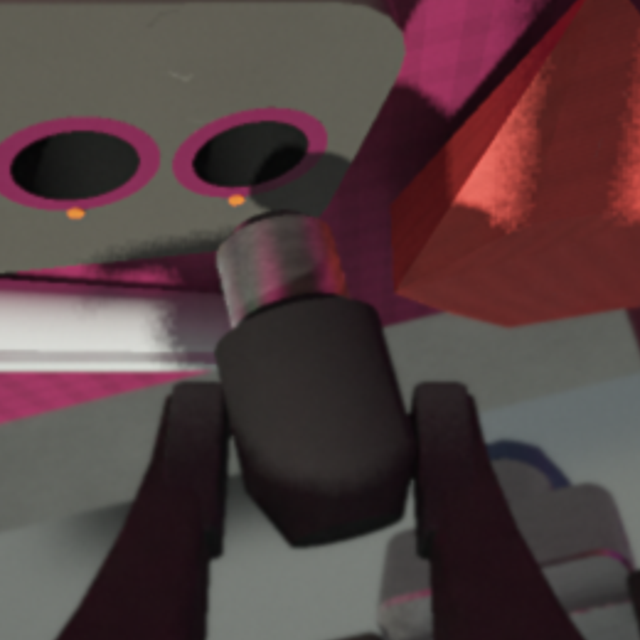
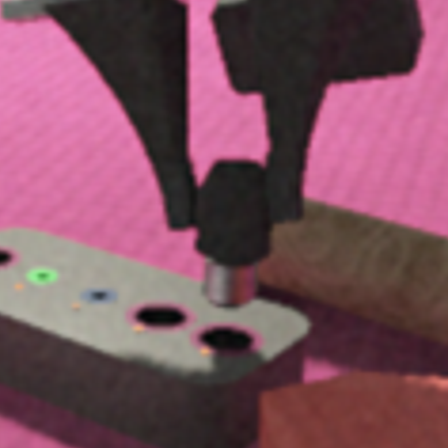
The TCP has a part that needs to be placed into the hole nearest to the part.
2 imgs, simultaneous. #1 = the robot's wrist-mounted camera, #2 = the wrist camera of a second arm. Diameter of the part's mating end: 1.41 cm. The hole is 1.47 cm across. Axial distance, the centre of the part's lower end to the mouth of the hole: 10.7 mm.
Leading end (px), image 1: [270, 232]
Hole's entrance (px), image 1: [250, 156]
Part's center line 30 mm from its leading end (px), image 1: [331, 470]
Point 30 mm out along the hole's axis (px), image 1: [307, 384]
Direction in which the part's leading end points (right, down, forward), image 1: [-0.24, -0.92, 0.31]
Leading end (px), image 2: [228, 301]
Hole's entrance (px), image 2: [226, 339]
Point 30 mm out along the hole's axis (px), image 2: [231, 232]
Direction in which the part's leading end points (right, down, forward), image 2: [-0.03, 0.95, 0.30]
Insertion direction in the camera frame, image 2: [-0.01, 0.94, 0.35]
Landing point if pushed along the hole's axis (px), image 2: [226, 338]
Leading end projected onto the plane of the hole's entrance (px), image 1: [251, 155]
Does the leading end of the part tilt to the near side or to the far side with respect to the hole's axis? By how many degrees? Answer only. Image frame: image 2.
Near side, 3 degrees
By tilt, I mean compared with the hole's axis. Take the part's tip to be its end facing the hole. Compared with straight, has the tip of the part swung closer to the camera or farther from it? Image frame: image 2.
closer
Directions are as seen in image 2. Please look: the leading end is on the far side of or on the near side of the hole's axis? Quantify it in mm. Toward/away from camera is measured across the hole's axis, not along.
0 mm
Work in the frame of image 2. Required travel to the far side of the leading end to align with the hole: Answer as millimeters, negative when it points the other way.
0
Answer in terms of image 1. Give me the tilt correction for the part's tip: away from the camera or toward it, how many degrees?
Toward the camera, 3°
